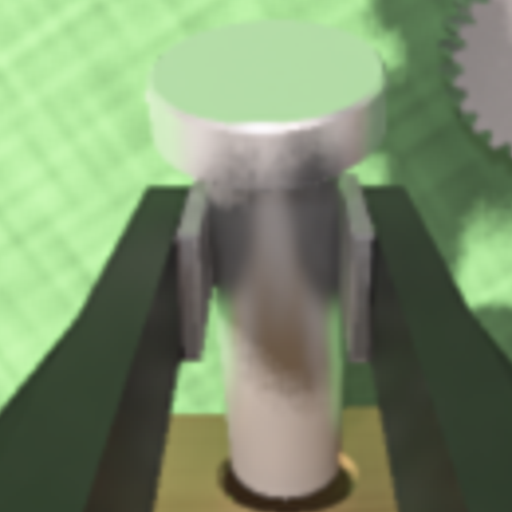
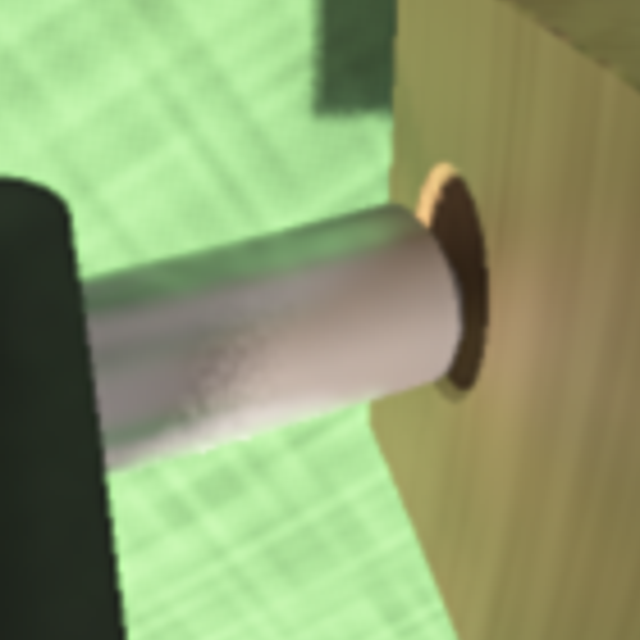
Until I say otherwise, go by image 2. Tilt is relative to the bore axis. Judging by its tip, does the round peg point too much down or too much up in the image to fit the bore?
up

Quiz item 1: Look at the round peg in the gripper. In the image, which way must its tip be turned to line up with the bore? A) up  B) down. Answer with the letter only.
B

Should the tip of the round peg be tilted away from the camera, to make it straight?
No
